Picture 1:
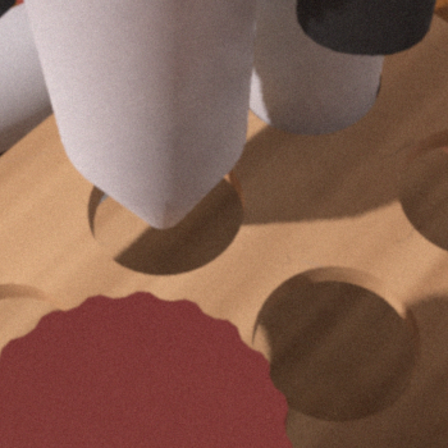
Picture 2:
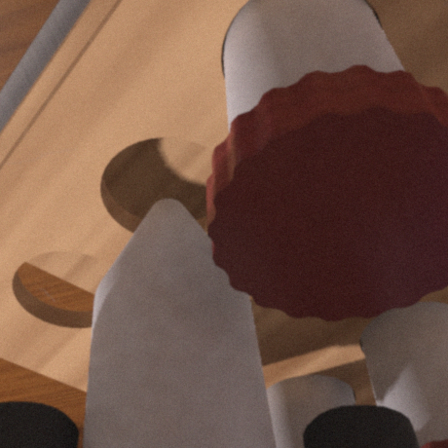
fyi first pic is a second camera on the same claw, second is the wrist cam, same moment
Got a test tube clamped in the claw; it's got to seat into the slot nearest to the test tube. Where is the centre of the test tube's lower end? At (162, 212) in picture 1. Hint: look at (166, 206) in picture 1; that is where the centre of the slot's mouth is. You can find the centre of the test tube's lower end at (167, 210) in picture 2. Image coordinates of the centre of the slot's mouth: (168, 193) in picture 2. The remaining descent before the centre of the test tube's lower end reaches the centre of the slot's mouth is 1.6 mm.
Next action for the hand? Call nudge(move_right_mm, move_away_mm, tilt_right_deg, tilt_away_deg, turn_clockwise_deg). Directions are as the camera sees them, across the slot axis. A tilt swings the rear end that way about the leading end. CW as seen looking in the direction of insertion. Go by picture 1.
nudge(0.6, 1.8, -4, 1, 0)
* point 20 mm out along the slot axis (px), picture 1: (142, 93)
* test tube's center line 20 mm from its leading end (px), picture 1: (152, 99)
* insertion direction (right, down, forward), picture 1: [-0.01, 0.38, 0.92]
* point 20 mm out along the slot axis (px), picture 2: (161, 305)
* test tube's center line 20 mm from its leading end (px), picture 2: (173, 327)
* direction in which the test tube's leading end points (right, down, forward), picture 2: [-0.07, -0.63, 0.77]
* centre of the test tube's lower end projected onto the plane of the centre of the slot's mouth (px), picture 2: (168, 203)
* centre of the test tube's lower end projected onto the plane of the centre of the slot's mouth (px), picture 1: (164, 219)
